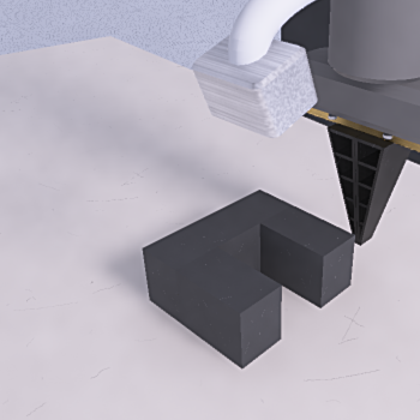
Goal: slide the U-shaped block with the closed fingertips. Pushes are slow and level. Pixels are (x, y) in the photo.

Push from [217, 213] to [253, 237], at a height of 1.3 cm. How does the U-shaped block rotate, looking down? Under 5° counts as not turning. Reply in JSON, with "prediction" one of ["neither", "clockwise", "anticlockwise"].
{"prediction": "clockwise"}
